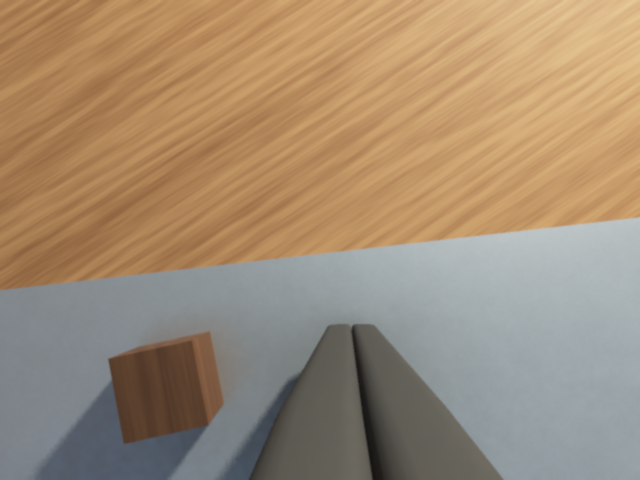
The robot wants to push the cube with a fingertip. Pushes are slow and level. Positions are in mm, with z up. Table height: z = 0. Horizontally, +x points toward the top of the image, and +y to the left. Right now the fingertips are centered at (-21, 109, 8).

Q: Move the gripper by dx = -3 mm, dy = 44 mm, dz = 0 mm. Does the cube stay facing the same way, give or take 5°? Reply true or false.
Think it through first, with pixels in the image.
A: The push goes from (351, 330) to (194, 340).
In the image, it goes mostly left.
The center of mass is at (170, 382).
The push's line passes above the center of mass.
Pushing left, above the center of mass, turns it counterclockwise.
Answer: false
